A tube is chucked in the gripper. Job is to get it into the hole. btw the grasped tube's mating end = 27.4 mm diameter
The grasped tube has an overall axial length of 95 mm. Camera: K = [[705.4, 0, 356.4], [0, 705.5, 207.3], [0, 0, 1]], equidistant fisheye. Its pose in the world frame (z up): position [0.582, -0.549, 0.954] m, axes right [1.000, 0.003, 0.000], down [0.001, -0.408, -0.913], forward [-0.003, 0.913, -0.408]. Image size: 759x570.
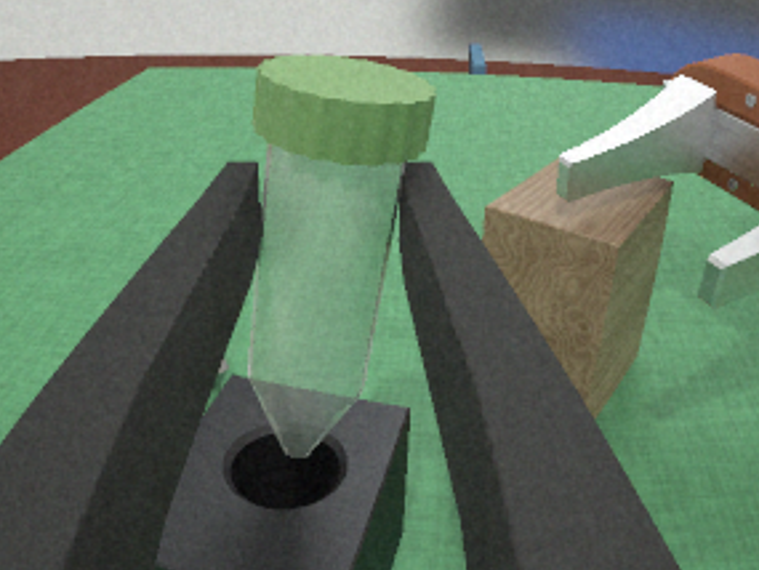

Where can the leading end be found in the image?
(296, 449)
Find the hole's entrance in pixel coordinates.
(284, 463)
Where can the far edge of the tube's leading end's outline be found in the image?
(296, 439)
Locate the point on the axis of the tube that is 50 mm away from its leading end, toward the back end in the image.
(319, 282)
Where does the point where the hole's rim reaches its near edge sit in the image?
(287, 503)
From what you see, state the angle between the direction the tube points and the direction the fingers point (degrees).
90 degrees
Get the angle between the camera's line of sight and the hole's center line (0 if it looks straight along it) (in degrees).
45 degrees
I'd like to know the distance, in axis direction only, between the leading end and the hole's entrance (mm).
8 mm
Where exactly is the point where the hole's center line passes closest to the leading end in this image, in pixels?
(283, 441)
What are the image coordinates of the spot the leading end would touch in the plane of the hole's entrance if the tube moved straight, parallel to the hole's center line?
(298, 470)
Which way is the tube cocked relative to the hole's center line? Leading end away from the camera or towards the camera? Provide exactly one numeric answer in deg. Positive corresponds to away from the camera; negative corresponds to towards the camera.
1
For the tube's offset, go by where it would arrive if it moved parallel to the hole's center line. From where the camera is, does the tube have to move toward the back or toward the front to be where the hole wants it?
back
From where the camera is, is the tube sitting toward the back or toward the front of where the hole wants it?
front
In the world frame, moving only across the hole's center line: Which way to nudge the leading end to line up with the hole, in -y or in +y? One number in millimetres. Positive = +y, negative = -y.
3
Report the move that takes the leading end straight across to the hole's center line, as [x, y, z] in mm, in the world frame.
[-3.8, 2.6, 0.0]
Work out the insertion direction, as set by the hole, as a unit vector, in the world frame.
[0.00, 0.00, -1.00]
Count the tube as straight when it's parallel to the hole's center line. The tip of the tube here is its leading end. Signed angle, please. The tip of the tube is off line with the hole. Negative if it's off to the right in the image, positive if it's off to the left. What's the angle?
8°
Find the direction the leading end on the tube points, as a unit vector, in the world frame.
[-0.14, 0.01, -0.99]
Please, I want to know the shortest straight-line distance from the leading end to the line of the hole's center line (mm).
5 mm
